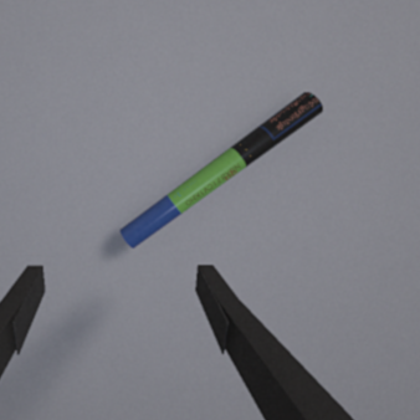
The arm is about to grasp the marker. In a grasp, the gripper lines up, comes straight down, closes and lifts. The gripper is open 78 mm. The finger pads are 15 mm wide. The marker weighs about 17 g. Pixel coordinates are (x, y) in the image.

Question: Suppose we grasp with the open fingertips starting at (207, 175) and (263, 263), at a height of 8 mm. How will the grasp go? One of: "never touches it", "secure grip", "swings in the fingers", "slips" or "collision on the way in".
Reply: collision on the way in
